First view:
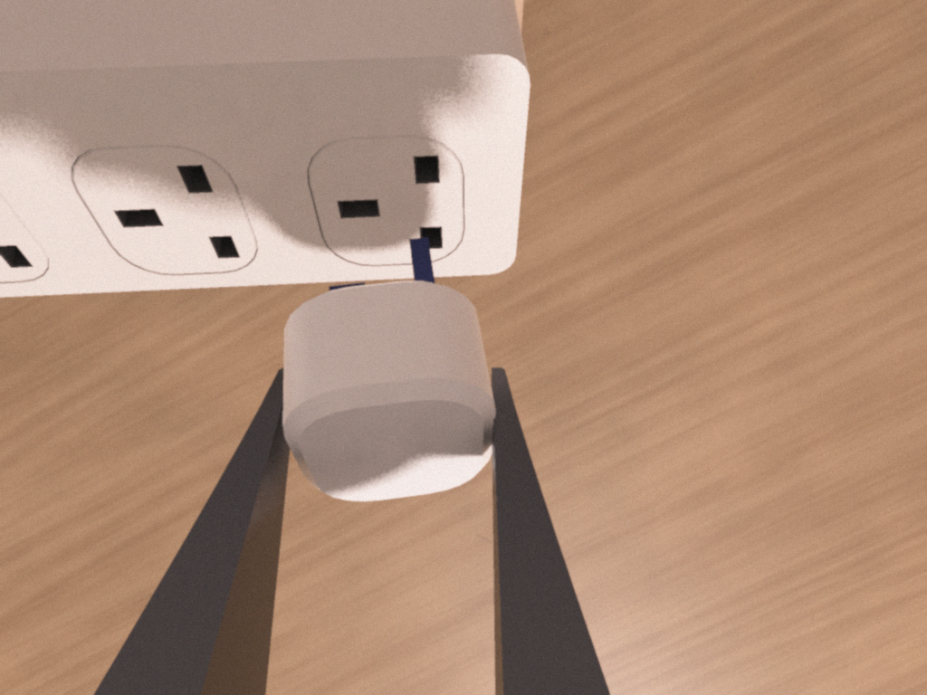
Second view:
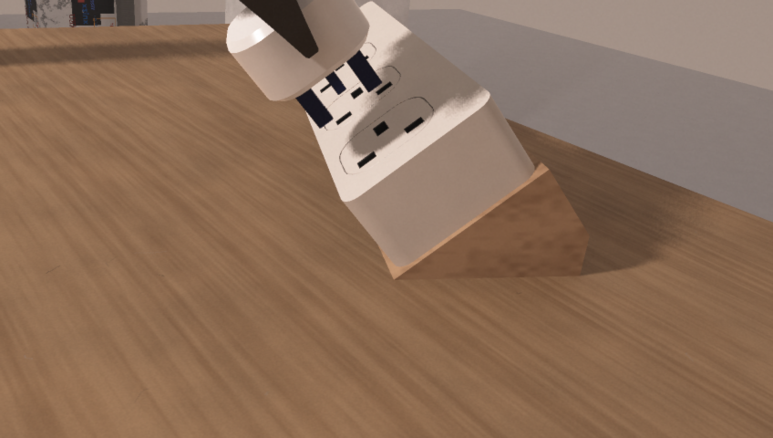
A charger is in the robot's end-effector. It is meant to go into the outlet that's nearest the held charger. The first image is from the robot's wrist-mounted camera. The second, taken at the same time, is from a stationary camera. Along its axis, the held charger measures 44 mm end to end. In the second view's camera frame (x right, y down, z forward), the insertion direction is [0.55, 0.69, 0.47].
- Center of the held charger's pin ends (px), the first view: (380, 284)
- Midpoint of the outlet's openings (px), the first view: (390, 207)
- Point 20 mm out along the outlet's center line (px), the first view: (389, 269)
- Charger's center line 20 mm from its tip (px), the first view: (387, 356)
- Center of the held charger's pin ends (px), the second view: (344, 95)
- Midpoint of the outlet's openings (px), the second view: (384, 134)
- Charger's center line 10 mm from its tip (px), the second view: (329, 75)
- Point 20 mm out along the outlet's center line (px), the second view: (355, 94)
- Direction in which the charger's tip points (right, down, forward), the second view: [0.53, 0.66, 0.54]
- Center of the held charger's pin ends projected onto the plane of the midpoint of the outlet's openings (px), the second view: (376, 138)
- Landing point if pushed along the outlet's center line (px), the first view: (382, 219)
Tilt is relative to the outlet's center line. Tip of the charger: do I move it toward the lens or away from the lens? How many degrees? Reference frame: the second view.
Toward the lens, 5°
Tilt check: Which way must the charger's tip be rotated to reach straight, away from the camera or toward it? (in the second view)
The tip must be rotated 5° toward the camera.
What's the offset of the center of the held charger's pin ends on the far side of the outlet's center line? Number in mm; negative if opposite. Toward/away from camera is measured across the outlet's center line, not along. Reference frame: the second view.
2.4
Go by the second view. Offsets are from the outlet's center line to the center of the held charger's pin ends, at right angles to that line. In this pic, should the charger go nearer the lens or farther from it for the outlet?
Nearer
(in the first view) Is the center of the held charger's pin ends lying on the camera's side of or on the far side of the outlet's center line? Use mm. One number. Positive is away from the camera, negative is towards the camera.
3.8
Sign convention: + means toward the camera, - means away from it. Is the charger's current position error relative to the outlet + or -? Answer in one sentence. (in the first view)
The error is -.
